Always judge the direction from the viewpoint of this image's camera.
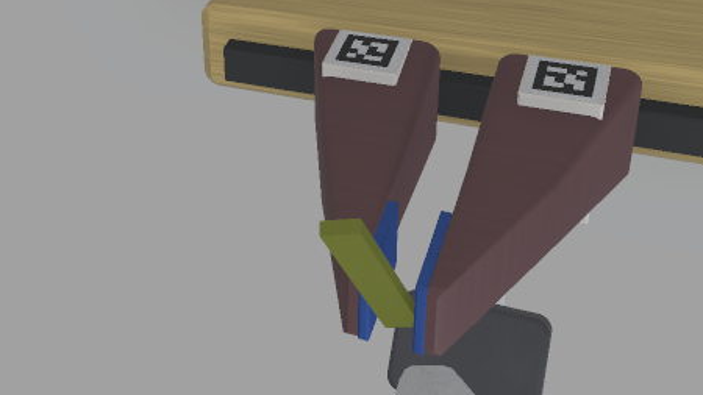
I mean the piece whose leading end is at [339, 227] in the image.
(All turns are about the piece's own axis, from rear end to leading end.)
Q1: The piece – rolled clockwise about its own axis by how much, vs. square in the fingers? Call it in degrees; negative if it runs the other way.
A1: -13
